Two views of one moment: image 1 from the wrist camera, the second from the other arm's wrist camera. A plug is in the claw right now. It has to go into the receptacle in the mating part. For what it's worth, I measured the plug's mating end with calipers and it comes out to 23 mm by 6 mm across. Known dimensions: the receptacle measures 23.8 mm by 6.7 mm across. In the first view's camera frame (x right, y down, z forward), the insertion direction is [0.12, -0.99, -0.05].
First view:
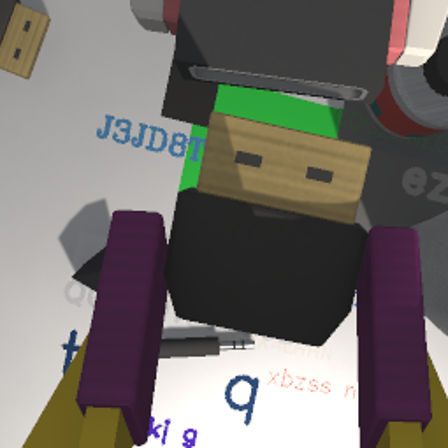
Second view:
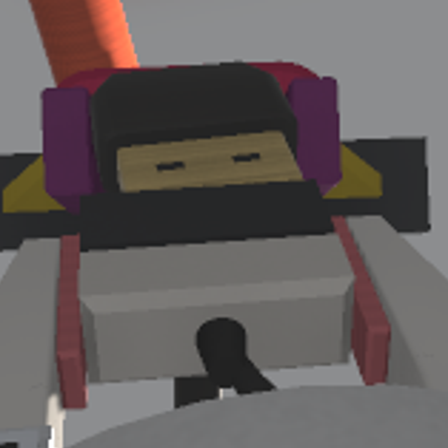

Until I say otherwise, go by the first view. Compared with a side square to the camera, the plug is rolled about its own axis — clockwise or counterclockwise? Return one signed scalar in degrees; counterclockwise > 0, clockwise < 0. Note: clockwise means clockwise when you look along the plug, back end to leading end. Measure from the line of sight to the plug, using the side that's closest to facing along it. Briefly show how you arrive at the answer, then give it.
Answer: Across its leading end, its midline runs from [212, 111] to [370, 146]
Square to the camera, that would run from [212, 111] to [370, 146]
So it's rolled about 0°
So: 0

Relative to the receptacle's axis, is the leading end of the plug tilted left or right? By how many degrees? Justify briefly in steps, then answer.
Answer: Leading end at [292, 129]
20 mm back along its center line: [263, 264]
If it were straight, that would be at [275, 268]
The difference has a component of 12.5 px left
At about 6.87 px/mm, that's 12.5 / 6.87 = 1.8 mm
Its back end leans asin(1.8 / 20) = 5° that way, so its leading end points right
So: right, 5°

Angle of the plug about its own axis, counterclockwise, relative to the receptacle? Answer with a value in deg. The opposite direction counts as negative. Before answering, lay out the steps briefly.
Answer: Across its leading end, its midline runs from [212, 111] to [370, 146]
Matched to the receptacle, that would run from [212, 111] to [370, 146]
So it's rolled about 0°
So: 0

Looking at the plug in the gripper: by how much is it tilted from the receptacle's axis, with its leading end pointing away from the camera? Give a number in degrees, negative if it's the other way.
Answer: -8

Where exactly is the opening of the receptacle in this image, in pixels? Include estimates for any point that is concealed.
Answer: [278, 83]

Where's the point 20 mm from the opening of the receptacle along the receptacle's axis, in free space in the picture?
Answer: [262, 223]

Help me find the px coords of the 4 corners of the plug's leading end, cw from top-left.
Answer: [210, 110], [373, 146], [368, 146], [214, 112]

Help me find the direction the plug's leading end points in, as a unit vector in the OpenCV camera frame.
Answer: [0.21, -0.96, -0.17]

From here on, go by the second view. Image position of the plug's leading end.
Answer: [216, 204]

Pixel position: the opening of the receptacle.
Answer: [200, 227]

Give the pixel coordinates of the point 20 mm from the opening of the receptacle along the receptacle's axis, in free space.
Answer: [187, 158]

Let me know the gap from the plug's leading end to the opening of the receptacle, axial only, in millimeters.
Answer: 6.2 mm

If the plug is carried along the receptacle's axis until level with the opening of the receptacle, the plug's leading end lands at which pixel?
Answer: [221, 227]

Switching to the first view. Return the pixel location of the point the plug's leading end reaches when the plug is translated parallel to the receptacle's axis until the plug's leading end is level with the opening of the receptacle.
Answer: [297, 85]
